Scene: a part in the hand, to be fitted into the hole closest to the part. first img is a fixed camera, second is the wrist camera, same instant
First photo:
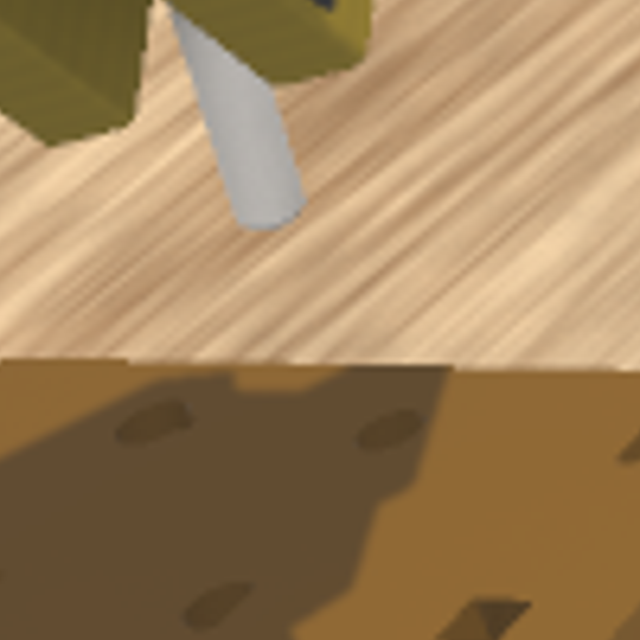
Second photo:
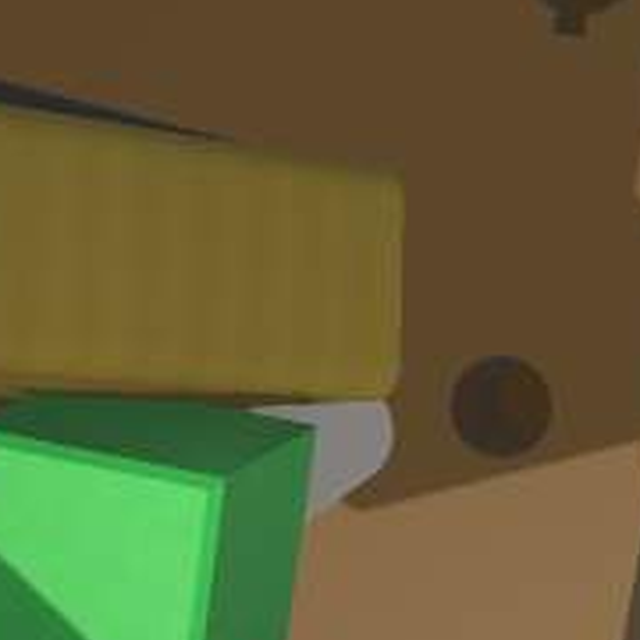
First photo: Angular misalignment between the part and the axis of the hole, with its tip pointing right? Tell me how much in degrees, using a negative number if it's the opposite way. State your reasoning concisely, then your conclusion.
Tip at (273, 216)
10 mm back along its center line: (242, 118)
If it were straight, that would be at (231, 118)
The difference has a component of 10.3 px right
At about 11.45 px/mm, that's 10.3 / 11.45 = 0.9 mm
Its back end leans asin(0.9 / 10) = 5° that way, so its tip points left
Answer: -5

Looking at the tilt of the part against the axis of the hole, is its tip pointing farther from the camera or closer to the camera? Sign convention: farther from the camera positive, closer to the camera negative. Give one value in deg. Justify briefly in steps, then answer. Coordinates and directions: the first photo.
If it were straight, the part would be seen about 67° from end-on
It's seen about 63° from end-on
Its back end leans 67 - 63 = 4° closer to the camera, so its tip points farther from the camera
Answer: 4

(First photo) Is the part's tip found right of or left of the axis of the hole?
left

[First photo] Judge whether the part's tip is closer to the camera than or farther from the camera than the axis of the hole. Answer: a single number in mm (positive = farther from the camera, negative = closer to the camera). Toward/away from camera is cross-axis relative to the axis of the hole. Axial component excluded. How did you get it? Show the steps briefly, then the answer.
The first photo: tip at (273, 216), hole at (389, 430)
The second photo: tip at (341, 427), hole at (500, 407)
Let g be the gap along the axis, d the offset away from the first photo's camera, and s the offset to the right in the first photo
s ≈ -2.2 mm
In the first photo it looks 21.4 mm out along the axis: 0.9 g + 0.44 d = 21.4
In the second photo it looks 9.1 mm out along the axis: 0.21 g - 0.89 d - 0.39 s = 9.1
Solving: g = 25.4 mm, d = -3.3 mm
Answer: -3.3

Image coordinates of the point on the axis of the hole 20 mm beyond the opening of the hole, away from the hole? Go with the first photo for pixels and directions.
(311, 245)

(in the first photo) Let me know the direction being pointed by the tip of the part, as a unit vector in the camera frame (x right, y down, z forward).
[0.21, 0.79, 0.57]

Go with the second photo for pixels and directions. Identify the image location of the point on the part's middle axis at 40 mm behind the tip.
(80, 583)

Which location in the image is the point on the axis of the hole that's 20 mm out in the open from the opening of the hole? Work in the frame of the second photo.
(428, 422)

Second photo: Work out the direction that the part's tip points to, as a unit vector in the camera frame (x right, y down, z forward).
[0.34, -0.19, 0.92]

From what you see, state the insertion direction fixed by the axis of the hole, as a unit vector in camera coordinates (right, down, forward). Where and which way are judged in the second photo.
[0.34, -0.08, 0.94]

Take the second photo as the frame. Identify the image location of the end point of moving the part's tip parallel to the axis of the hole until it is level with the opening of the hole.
(444, 408)

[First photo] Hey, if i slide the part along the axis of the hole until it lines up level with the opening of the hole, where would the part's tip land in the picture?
(374, 453)
